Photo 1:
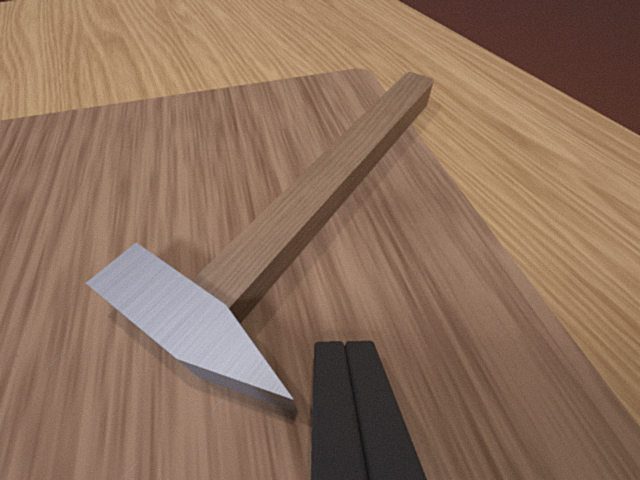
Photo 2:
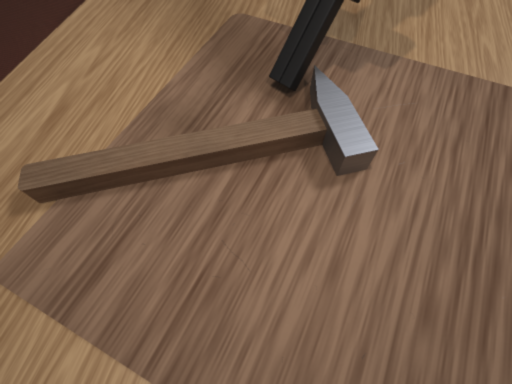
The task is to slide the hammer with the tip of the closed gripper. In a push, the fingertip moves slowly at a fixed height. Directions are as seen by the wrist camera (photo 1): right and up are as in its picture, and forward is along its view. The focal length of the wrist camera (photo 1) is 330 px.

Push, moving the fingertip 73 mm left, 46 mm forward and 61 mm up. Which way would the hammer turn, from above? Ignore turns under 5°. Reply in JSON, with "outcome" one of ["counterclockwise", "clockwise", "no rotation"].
{"outcome": "counterclockwise"}
